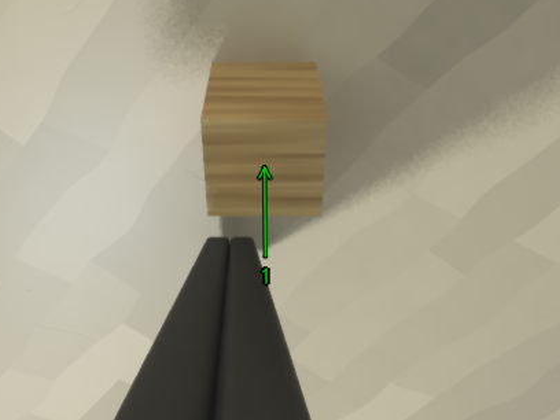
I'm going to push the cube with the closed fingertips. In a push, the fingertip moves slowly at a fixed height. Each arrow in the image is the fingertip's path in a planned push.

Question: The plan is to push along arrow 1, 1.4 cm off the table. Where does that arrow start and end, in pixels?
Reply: From (265, 256) to (264, 167)

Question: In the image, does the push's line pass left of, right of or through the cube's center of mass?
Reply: Through it

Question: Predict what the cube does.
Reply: It slides along with almost no turn.
